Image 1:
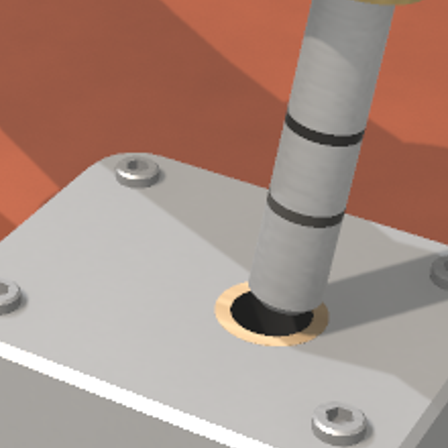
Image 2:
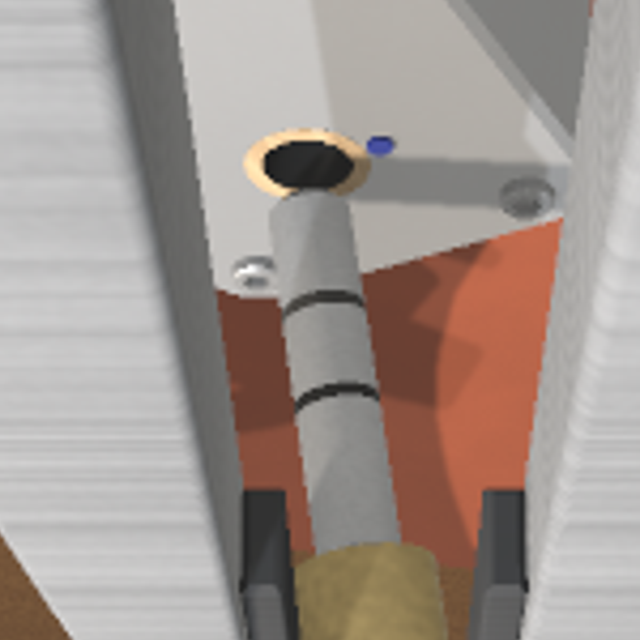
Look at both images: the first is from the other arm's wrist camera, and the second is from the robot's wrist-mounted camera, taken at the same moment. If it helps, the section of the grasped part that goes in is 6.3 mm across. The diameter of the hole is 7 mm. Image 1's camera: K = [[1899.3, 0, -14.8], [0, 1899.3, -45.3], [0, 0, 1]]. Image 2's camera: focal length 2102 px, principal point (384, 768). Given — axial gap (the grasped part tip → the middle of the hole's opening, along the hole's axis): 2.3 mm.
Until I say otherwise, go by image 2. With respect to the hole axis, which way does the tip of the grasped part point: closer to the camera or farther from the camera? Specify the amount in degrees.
closer, 2.6°
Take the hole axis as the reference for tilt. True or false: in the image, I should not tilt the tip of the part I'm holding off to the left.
True
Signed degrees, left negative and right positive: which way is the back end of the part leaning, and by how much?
+8.3°
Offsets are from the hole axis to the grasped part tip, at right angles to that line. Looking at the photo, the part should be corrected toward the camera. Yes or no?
Yes
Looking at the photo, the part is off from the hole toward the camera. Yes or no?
No
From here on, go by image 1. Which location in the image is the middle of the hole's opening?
(271, 312)
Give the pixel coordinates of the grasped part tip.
(283, 299)
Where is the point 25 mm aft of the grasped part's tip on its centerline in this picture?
(346, 32)
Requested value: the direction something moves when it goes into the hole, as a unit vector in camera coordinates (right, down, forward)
[0.01, 0.91, 0.41]
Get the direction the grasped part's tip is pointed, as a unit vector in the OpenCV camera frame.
[-0.14, 0.91, 0.39]
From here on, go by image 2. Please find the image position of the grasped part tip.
(307, 203)
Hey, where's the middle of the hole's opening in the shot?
(307, 165)
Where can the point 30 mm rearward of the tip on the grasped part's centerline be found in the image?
(361, 570)
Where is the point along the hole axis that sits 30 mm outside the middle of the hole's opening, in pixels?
(303, 529)
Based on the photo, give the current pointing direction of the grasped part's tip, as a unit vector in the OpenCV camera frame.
[-0.14, -0.96, 0.24]
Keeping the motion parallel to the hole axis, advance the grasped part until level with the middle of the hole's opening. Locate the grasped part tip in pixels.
(307, 177)
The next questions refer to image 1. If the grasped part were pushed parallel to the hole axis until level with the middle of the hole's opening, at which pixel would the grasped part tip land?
(282, 322)
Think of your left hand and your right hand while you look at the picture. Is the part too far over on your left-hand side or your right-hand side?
It's too far over on the right-hand side.
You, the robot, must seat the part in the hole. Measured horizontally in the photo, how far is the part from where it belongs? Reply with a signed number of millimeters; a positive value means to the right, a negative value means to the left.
+1 mm
